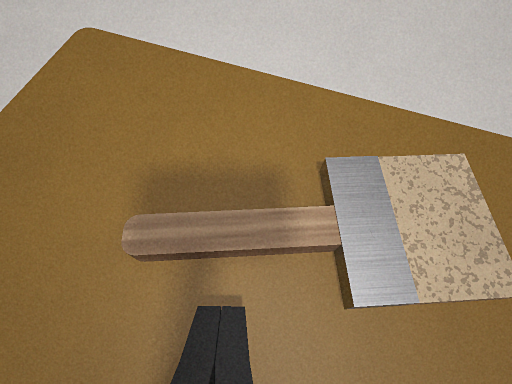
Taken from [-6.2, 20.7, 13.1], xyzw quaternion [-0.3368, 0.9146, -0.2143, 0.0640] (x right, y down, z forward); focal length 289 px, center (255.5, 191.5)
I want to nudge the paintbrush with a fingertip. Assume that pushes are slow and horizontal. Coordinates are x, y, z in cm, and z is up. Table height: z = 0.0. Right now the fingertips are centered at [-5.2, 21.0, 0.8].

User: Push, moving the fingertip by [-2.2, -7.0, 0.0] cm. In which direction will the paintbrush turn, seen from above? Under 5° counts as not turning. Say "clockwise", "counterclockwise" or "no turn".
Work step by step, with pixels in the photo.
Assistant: The push goes from [221, 318] to [363, 224].
In the photo, it goes mostly right.
The center of mass is at [354, 227].
The push's line passes through the center of mass.
Pushing right, through the center of mass, slides it with almost no turn.
Answer: no turn
